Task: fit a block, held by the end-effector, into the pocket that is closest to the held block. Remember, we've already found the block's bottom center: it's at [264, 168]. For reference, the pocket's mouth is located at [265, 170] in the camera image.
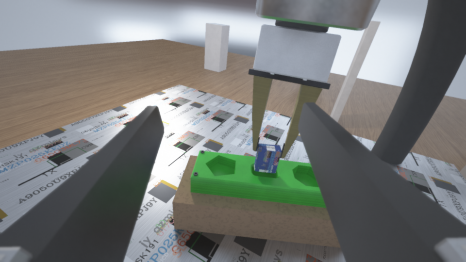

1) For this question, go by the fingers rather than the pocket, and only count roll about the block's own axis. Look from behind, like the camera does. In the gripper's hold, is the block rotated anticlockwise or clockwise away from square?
It's rotated anticlockwise by 12.8 degrees.

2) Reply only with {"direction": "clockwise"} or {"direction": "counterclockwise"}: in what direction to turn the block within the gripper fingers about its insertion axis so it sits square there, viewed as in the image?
{"direction": "clockwise"}

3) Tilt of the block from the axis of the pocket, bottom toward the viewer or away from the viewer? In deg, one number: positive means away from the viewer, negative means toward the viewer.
0.0

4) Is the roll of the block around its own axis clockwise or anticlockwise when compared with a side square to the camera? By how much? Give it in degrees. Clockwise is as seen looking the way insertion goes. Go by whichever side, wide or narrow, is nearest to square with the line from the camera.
Anticlockwise, 13.9°
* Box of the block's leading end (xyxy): [254, 164, 275, 173]
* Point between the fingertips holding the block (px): [268, 153]
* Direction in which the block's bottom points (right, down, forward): [-0.10, 0.85, 0.51]
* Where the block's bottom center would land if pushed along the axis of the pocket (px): [263, 171]
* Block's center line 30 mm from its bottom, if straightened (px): [269, 150]
